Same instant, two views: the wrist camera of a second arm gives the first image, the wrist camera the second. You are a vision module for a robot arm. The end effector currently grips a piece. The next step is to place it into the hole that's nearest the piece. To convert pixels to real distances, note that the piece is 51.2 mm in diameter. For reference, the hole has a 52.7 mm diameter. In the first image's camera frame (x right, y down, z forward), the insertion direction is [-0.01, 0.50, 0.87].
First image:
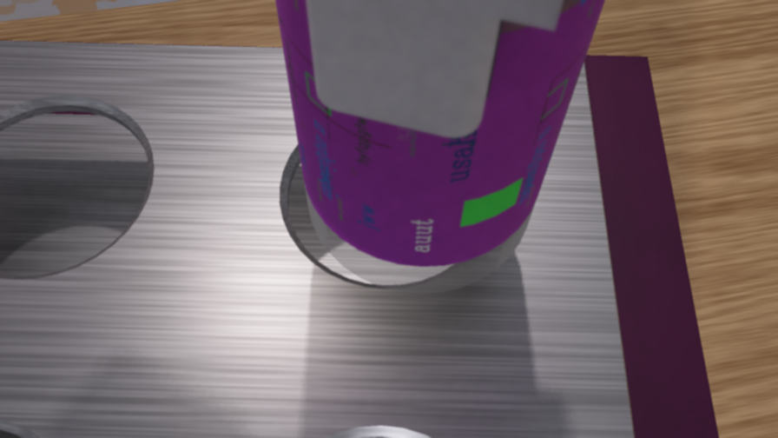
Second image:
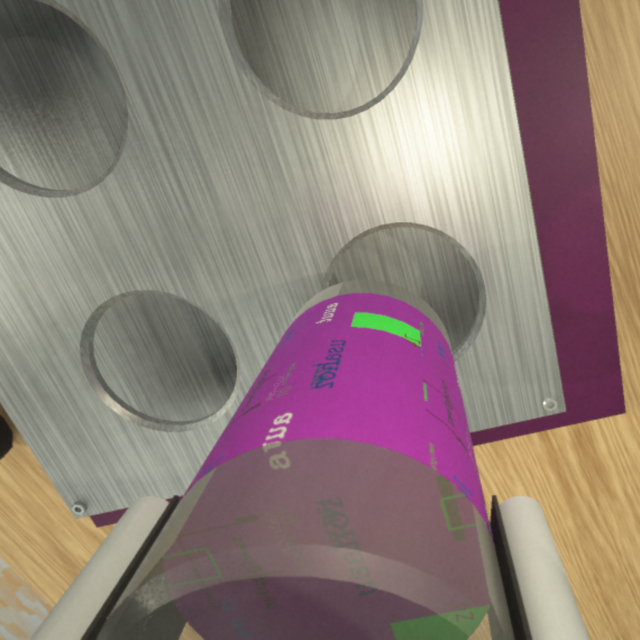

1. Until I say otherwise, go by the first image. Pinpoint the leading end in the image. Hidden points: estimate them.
(419, 195)
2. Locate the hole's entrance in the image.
(388, 189)
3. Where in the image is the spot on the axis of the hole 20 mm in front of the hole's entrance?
(388, 145)
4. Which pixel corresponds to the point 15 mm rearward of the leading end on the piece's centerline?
(422, 158)
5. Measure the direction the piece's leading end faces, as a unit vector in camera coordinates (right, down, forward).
[-0.01, 0.50, 0.87]
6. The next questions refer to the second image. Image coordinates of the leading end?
(368, 356)
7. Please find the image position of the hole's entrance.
(403, 305)
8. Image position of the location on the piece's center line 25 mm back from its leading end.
(361, 397)
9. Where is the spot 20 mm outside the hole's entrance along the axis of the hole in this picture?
(402, 327)
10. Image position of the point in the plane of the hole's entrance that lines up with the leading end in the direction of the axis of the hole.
(372, 333)
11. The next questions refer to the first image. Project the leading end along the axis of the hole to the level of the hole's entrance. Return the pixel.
(415, 234)
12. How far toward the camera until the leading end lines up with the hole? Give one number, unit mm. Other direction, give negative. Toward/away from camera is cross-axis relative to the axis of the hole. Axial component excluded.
-12.7
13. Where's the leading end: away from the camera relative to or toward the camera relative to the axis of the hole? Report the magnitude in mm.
12.7 mm toward
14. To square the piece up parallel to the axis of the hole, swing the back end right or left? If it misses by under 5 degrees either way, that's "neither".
neither
